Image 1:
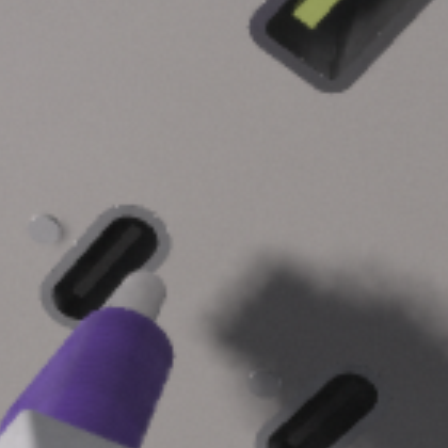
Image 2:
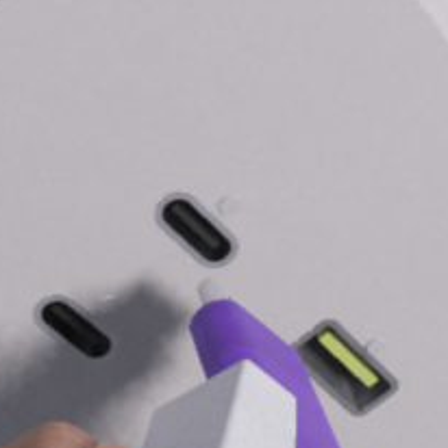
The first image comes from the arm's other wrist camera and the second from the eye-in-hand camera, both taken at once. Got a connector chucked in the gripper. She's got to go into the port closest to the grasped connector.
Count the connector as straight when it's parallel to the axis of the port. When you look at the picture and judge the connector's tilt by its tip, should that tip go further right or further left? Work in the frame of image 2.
The tip should go further right.
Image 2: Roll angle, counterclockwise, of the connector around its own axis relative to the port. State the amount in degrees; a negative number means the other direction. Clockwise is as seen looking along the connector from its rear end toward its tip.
2
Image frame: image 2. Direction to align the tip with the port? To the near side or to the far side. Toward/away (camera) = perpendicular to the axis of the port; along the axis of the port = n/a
Near side
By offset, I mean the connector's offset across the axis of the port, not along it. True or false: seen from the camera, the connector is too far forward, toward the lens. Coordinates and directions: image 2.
False
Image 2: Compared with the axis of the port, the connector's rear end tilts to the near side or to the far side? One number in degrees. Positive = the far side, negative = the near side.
0
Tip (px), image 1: x=118, y=320
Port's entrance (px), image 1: x=104, y=268
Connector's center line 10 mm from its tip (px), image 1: x=74, y=419
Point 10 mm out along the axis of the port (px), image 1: x=67, y=365
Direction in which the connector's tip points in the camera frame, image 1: [0.29, -0.59, 0.75]
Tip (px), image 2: x=229, y=303
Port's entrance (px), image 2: x=197, y=230
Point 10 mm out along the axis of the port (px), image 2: x=212, y=284
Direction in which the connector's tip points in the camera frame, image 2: [-0.24, -0.59, 0.77]
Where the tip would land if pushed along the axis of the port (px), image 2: x=215, y=257
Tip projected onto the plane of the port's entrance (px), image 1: x=148, y=237
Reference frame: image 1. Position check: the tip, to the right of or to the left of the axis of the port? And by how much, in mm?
Right, 1.8 mm
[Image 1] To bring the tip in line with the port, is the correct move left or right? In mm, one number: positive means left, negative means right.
1.8
